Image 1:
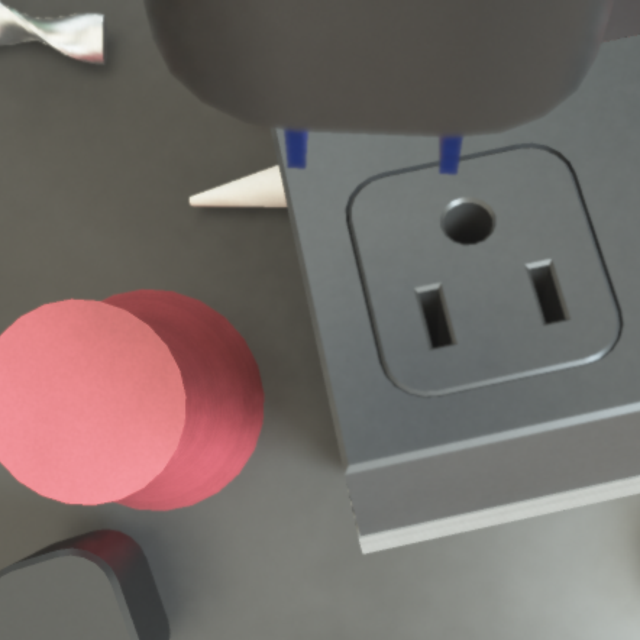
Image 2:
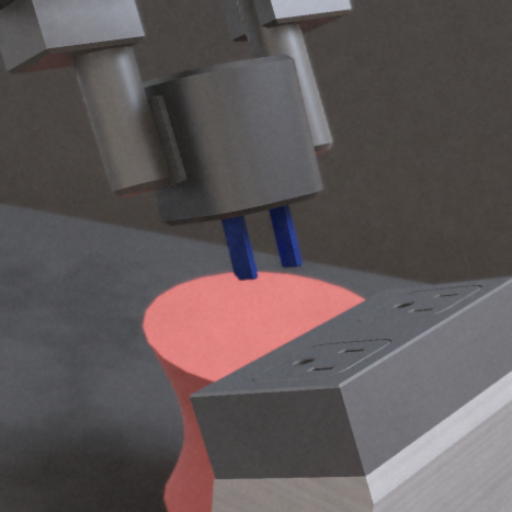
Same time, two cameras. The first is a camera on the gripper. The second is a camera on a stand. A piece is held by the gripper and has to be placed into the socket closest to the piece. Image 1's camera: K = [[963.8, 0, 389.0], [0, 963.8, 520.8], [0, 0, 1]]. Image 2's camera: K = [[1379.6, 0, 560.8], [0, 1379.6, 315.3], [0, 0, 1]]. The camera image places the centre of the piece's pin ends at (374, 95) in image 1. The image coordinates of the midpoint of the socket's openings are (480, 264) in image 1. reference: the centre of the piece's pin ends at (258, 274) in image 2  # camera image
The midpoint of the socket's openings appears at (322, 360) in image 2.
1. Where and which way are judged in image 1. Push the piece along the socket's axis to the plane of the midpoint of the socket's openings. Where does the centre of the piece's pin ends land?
(388, 262)
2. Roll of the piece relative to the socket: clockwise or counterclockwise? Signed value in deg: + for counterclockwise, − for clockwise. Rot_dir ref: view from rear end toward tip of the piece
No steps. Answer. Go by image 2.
-13
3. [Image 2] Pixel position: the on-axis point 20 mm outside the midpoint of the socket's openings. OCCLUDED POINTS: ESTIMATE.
(299, 283)
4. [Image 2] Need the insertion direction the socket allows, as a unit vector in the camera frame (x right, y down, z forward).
[0.23, 0.94, 0.24]
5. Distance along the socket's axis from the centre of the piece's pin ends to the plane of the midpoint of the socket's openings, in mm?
25.7 mm
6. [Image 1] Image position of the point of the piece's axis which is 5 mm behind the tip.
(376, 50)
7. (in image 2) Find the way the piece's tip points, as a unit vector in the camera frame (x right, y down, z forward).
[0.19, 0.97, 0.17]
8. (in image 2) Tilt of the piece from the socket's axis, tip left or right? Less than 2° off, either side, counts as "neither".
Left
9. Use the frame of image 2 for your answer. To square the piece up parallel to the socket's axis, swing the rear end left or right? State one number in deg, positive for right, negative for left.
-3
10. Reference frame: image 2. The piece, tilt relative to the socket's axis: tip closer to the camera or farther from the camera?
Closer
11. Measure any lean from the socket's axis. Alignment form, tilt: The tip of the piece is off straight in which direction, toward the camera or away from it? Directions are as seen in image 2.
The tip is off straight by 4° toward the camera.
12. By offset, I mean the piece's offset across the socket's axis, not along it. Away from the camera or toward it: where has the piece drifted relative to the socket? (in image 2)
Toward it
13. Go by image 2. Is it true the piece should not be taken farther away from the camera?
No
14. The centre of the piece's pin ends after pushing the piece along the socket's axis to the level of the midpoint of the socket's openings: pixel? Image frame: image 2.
(288, 375)
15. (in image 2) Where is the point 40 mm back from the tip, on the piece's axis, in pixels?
(219, 107)
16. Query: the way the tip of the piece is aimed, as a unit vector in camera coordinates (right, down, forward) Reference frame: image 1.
[-0.04, 0.33, 0.94]
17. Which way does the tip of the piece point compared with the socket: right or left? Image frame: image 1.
Left
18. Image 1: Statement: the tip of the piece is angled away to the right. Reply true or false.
false
